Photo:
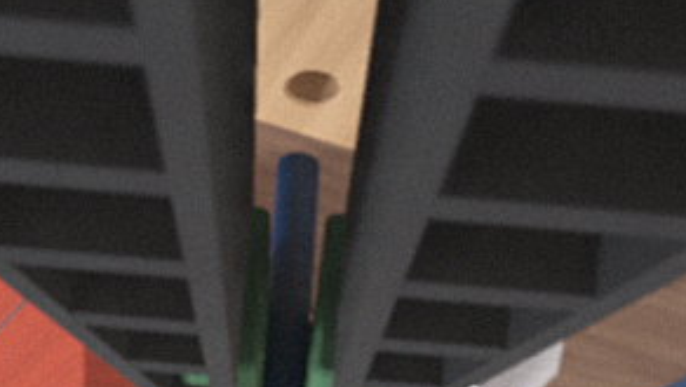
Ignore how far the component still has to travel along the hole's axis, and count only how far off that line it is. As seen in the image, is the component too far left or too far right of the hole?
Too far left
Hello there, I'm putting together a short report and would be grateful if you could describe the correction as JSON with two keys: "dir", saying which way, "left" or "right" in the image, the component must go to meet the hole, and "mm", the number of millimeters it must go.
{"dir": "right", "mm": 1}
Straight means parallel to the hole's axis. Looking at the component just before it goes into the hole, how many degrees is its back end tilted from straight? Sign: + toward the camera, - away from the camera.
+1.7°
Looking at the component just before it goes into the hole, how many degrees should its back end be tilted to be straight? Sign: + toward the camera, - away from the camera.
-1.7°
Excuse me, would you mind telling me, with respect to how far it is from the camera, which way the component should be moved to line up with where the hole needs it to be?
Farther from the camera
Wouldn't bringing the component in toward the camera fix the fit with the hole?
No
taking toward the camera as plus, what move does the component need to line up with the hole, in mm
-3 mm
